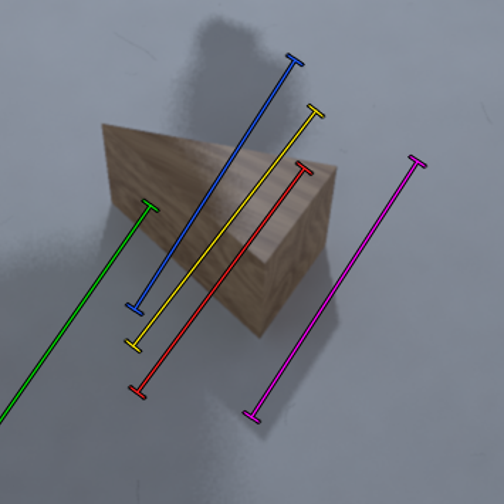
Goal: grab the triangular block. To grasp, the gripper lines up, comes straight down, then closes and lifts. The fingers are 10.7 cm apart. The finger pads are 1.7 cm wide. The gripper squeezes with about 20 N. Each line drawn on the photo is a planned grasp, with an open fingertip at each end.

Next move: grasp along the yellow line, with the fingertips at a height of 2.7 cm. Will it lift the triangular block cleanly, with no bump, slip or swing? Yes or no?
Yes
